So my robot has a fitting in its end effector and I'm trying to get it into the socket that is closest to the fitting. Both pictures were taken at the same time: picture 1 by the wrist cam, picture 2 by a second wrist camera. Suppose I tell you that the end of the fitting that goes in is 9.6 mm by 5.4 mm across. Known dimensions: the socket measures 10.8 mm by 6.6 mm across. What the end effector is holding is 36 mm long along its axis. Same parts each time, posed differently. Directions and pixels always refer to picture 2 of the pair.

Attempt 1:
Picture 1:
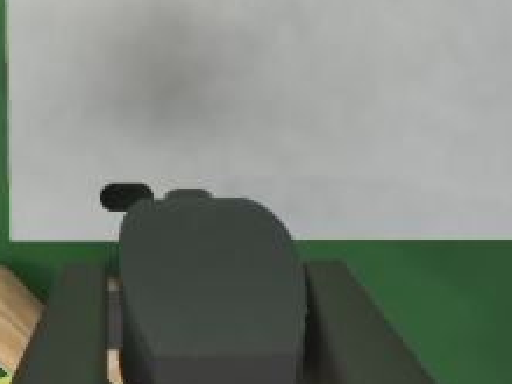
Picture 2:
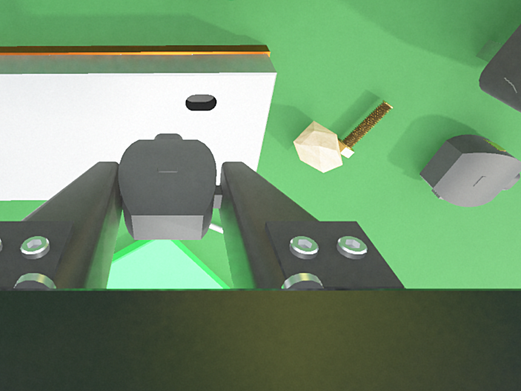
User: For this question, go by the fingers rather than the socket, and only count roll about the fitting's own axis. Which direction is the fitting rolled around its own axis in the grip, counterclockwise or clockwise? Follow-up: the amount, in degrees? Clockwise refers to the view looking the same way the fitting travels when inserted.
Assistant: 0°
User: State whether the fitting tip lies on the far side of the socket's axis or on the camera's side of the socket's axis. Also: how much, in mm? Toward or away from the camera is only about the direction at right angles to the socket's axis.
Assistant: far side, 6 mm
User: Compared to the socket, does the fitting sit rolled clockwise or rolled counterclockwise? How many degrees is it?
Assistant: 0°
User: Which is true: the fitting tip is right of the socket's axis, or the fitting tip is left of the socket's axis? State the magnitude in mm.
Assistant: left, 11 mm
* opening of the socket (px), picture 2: [201, 103]
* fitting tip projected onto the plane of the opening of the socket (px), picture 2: [168, 121]

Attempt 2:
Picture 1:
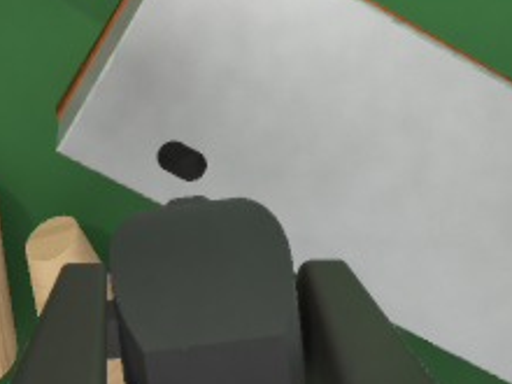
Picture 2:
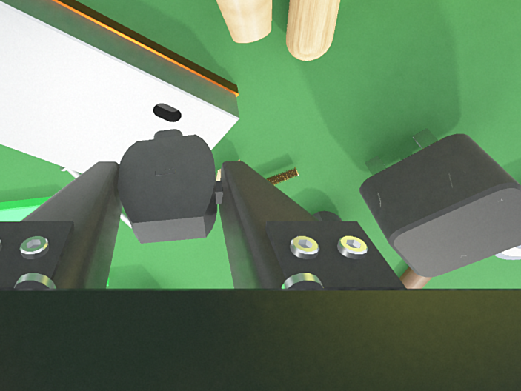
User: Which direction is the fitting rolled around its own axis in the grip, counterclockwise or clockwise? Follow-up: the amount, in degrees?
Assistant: counterclockwise, 8°
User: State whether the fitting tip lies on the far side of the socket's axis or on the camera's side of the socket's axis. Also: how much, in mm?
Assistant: camera's side, 2 mm
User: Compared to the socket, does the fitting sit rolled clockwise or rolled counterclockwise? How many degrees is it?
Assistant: counterclockwise, 37°
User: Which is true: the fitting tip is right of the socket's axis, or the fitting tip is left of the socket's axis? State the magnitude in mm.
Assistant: right, 1 mm
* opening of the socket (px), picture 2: [167, 113]
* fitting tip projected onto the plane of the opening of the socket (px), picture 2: [169, 109]

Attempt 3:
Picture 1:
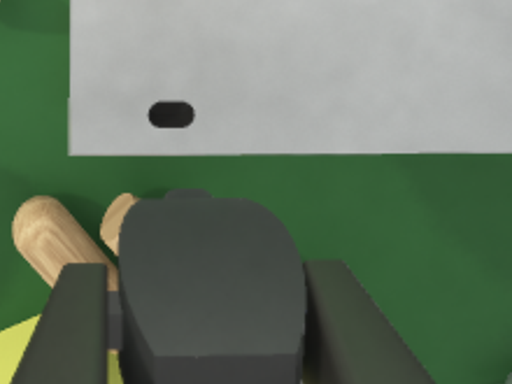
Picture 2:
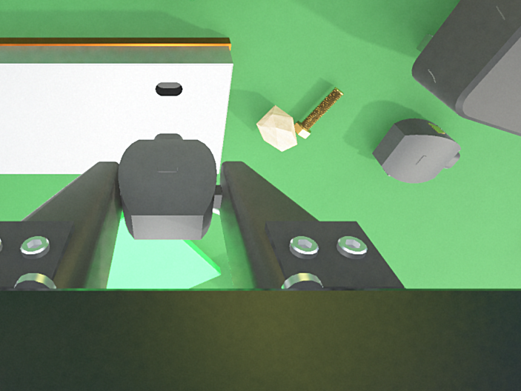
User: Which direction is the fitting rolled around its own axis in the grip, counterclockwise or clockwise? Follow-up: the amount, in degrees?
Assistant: 0°
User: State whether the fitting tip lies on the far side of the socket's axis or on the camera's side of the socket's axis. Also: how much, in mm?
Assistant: 0 mm
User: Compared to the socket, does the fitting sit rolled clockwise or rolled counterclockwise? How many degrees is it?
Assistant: 0°
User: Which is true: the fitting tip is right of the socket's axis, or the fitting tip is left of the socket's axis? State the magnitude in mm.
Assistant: 0 mm
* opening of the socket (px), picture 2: [168, 89]
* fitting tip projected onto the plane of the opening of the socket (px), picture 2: [168, 89]
